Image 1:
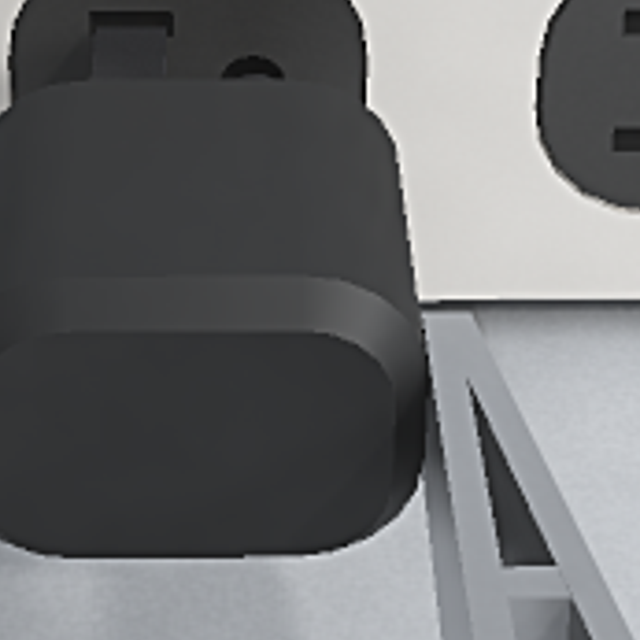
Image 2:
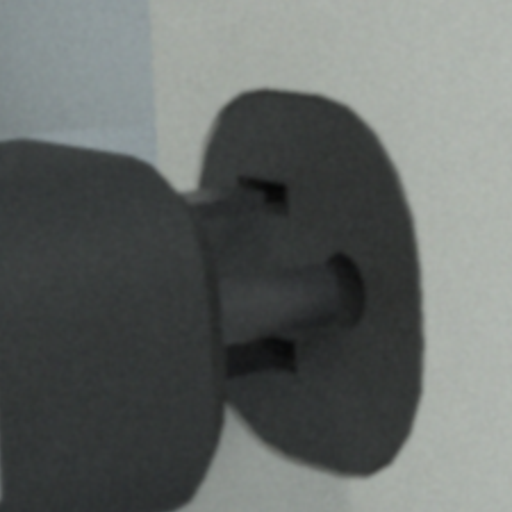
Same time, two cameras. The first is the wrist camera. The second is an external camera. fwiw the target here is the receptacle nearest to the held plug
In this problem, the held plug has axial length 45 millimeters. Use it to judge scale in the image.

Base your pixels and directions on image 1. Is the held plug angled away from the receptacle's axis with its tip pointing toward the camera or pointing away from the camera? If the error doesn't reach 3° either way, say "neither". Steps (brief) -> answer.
Tip at (188, 92)
30 mm back along its center line: (186, 310)
If it were straight, that would be at (186, 308)
The difference has a component of 1.7 px away from the camera
At about 10.32 px/mm, that's 1.7 / 10.32 = 0.2 mm
Its back end leans asin(0.2 / 30) = 0° that way
Answer: neither
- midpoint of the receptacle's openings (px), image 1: (188, 84)
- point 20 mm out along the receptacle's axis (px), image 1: (186, 218)
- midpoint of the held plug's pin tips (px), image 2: (286, 283)
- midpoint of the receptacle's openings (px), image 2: (301, 281)
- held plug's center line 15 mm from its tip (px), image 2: (119, 313)
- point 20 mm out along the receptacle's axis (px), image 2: (77, 320)
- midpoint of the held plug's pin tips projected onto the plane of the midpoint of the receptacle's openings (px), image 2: (302, 280)
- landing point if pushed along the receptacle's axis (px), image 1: (189, 83)
